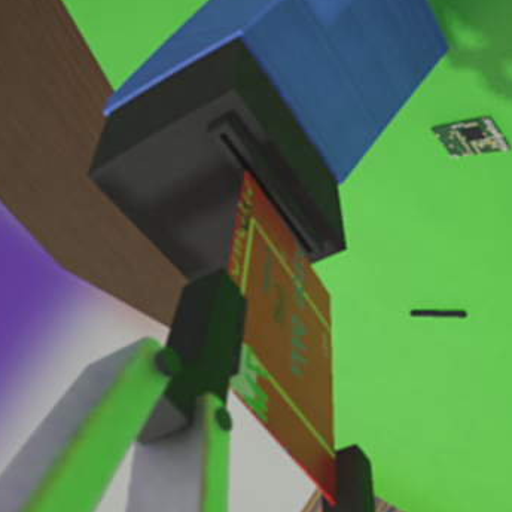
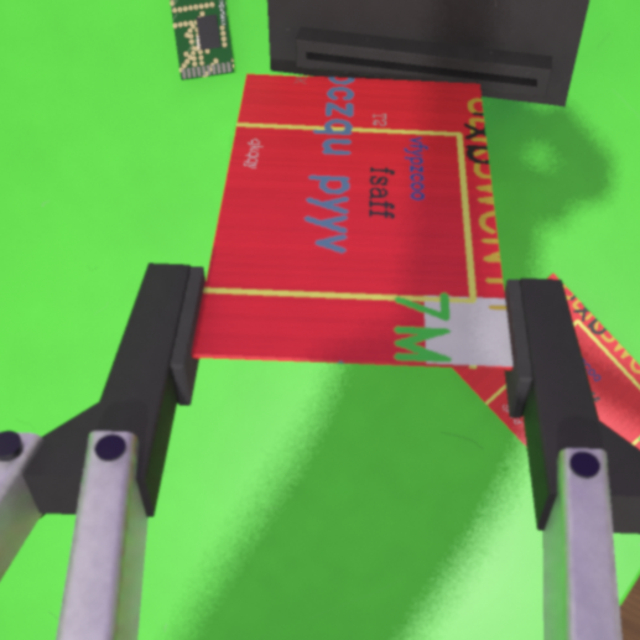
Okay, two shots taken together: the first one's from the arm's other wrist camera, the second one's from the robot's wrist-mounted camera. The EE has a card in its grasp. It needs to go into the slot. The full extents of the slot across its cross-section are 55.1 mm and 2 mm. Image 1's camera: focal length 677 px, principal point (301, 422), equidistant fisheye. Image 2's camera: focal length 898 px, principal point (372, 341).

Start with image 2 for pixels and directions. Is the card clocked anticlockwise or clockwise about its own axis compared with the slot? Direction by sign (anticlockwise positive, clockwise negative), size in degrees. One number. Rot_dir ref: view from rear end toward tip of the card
0

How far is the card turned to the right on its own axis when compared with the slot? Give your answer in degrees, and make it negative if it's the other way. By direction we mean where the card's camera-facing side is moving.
0

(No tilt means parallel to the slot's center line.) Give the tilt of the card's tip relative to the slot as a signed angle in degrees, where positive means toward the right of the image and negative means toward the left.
-8°

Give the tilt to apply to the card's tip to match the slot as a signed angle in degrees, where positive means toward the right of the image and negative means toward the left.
+8°
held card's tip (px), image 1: (290, 236)
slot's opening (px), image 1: (269, 196)
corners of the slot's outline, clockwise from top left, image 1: (219, 136), (225, 133), (313, 250), (307, 252)
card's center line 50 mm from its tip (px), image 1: (285, 339)
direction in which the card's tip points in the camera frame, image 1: [0.01, -0.75, 0.67]
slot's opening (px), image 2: (420, 69)
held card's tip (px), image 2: (363, 80)
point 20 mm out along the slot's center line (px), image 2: (410, 116)
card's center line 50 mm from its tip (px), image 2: (358, 222)
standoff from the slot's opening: 7 mm
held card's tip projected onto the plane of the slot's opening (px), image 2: (368, 64)
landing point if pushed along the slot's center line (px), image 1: (289, 222)

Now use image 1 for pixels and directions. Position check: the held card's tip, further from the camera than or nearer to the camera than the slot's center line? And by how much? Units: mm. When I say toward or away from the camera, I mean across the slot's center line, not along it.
further, 11 mm

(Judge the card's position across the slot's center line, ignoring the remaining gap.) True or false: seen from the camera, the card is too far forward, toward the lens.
False
